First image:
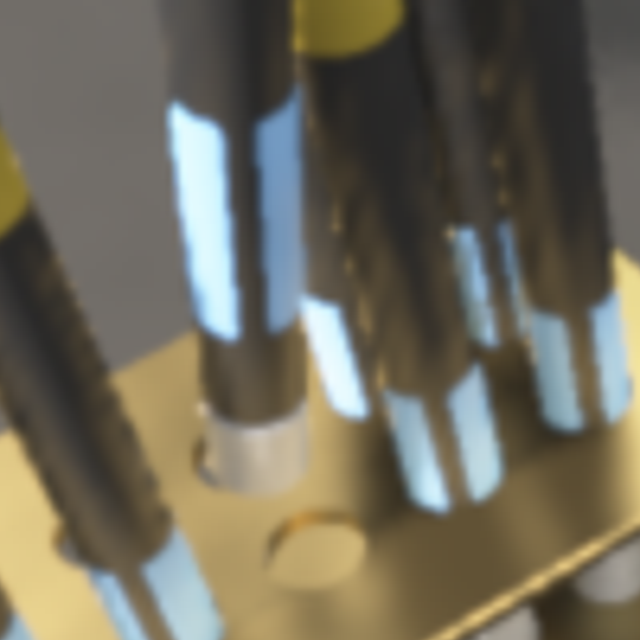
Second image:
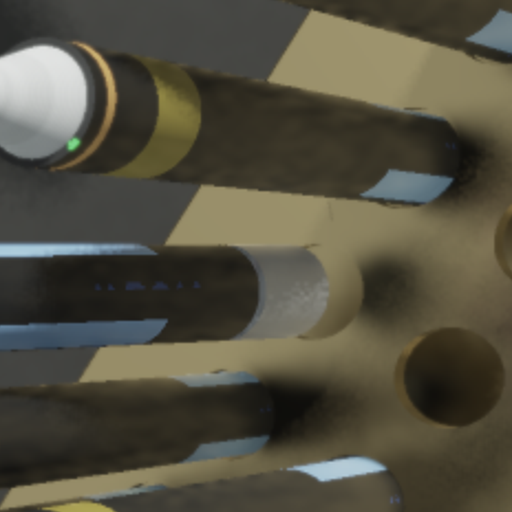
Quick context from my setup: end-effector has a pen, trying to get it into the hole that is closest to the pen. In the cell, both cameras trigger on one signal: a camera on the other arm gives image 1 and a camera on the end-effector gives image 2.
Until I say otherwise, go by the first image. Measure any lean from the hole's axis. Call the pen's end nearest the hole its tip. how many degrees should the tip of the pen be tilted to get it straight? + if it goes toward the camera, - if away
+7.8°
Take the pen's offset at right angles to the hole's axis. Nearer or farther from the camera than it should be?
farther
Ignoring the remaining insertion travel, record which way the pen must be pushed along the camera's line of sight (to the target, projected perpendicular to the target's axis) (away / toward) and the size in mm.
Toward, 2.1 mm
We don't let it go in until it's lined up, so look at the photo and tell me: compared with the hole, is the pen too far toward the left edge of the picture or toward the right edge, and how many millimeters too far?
Toward the left edge, 2.3 mm
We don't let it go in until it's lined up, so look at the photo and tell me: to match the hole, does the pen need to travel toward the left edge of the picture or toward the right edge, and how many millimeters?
Toward the right edge, 2.3 mm
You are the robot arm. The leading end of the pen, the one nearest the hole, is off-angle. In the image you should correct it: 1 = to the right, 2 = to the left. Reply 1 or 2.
1
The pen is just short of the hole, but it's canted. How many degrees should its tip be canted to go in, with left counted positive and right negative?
-9.7°
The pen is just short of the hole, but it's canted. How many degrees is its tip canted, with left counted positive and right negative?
+9.7°
